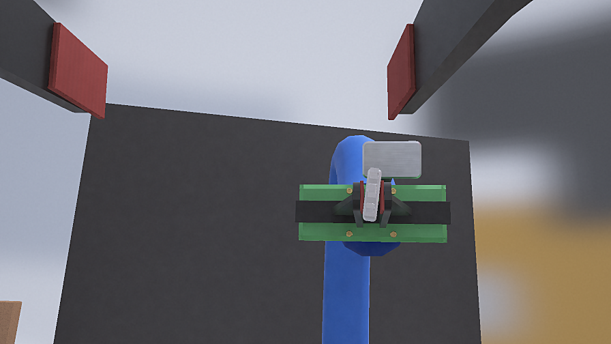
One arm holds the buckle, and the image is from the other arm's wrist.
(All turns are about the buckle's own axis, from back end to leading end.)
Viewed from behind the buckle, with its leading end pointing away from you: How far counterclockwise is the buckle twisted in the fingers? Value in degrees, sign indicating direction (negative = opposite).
6.9
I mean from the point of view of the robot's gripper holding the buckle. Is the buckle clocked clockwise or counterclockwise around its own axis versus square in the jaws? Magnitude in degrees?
6.9° counterclockwise
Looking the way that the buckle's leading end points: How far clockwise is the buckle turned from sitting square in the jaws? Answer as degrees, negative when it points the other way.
-6.9
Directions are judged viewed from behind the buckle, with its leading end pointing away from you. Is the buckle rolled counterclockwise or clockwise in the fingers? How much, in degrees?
6.9° counterclockwise
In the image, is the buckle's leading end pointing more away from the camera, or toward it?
Toward
